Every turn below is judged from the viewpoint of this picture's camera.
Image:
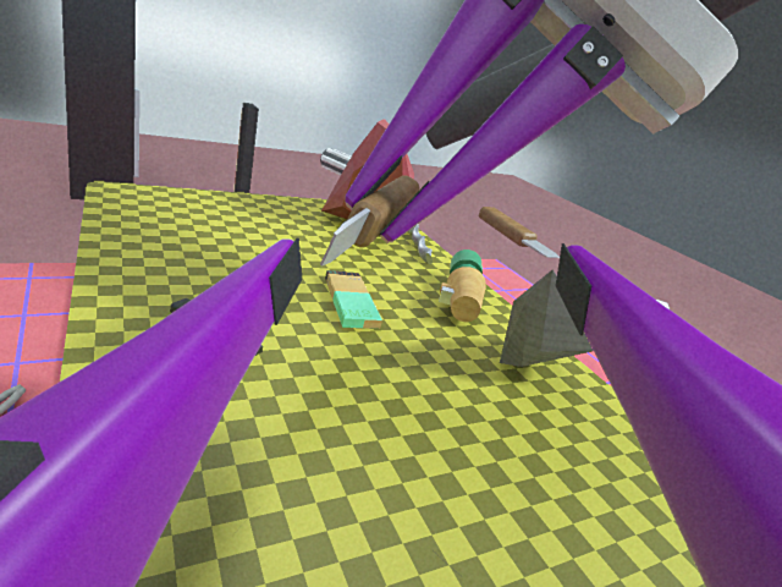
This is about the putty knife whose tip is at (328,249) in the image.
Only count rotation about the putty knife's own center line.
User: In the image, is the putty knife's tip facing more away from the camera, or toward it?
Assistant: toward
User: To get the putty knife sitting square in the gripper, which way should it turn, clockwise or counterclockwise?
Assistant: clockwise
